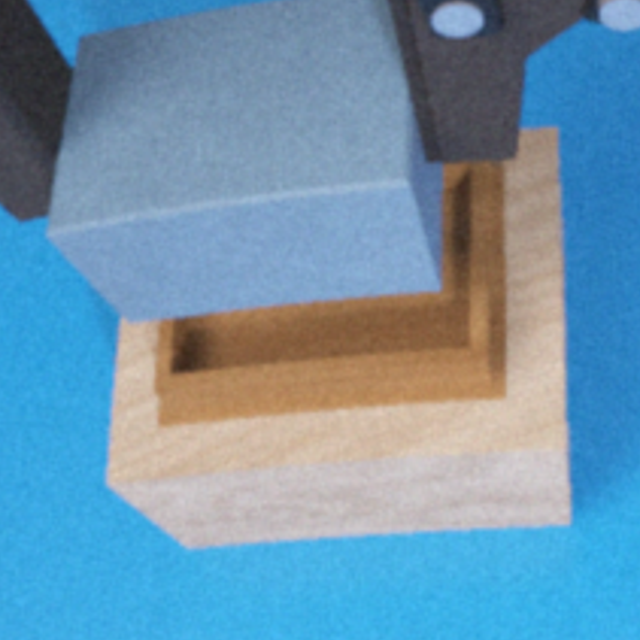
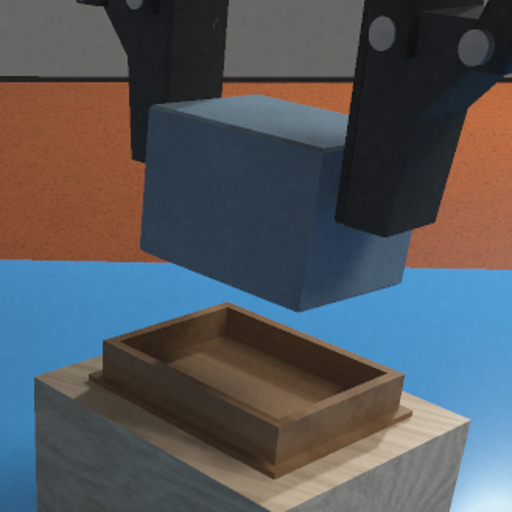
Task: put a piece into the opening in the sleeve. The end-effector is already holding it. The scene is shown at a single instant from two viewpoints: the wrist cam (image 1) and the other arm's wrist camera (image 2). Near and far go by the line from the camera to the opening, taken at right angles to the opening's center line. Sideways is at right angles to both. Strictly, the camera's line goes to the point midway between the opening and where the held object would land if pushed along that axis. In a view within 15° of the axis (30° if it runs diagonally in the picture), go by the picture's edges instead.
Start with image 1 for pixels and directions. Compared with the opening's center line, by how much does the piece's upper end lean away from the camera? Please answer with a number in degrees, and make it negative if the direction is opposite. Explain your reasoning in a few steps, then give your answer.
If it were straight, the piece would be seen about 35° from end-on
It's seen about 33° from end-on
Its upper end leans 35 - 33 = 2° closer to the camera, so its bottom points farther from the camera
=> -2
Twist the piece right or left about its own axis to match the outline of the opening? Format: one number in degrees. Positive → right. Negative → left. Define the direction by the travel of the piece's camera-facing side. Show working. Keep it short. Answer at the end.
Across its bottom, its midline runs from [143, 230] to [438, 195]
Matched to the opening, that would run from [143, 230] to [438, 195]
So it's rolled about 0°
=> 0
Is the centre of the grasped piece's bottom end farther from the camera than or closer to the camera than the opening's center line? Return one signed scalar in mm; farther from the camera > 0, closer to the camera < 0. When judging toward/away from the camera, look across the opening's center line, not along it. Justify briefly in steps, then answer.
Image 1: bottom at [286, 209], opening at [320, 263]
Image 2: bottom at [267, 267], opening at [250, 356]
Let g be the gap along the axis, d the offset away from image 1's camera, and s the offset to the right in image 1
s ≈ -1.1 mm
In image 1 it looks 8.5 mm out along the axis: 0.53 g + 0.85 d + 0.01 s = 8.5
In image 2 it looks 16.8 mm out along the axis: 0.92 g - 0.38 d + 0.12 s = 16.8
Solving: g = 17.9 mm, d = -1.2 mm
=> -1.2
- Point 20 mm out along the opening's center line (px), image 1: [287, 191]
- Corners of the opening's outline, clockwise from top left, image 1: [186, 193], [471, 162], [470, 347], [169, 375]
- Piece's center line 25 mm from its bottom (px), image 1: [233, 106]
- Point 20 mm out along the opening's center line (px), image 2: [260, 258]
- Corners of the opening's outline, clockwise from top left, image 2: [119, 341], [227, 307], [388, 373], [278, 418]
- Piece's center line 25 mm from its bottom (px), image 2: [285, 129]
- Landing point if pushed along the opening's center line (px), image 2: [257, 355]
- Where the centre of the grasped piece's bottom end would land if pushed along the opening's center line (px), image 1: [316, 273]
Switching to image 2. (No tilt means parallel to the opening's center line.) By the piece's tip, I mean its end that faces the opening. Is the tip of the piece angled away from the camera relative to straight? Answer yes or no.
no
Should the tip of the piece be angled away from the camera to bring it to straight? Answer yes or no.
yes
